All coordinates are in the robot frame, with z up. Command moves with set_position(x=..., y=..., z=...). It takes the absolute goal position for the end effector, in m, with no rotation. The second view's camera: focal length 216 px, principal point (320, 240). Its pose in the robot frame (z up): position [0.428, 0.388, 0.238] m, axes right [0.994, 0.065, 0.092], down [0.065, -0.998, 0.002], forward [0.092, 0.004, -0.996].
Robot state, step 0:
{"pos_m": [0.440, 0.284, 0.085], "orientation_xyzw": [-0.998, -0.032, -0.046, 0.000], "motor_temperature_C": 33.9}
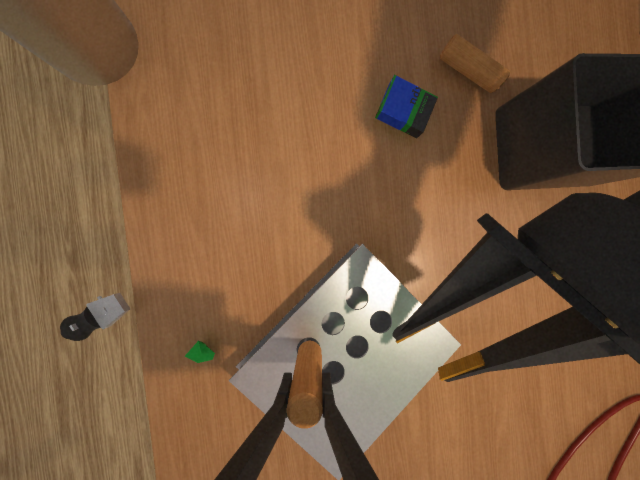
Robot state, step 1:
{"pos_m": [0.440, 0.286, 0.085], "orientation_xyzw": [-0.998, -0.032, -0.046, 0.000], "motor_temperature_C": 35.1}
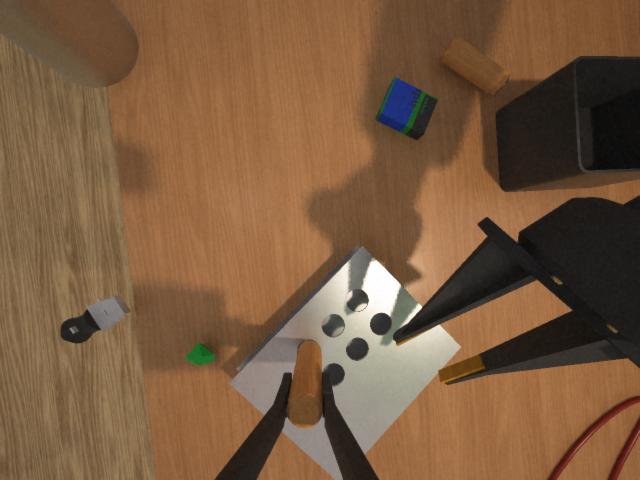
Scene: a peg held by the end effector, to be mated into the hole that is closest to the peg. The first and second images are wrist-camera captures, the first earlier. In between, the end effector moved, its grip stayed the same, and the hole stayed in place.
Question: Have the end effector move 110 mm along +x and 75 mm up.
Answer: set_position(x=0.550, y=0.286, z=0.160)
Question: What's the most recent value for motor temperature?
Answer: 35.1 C
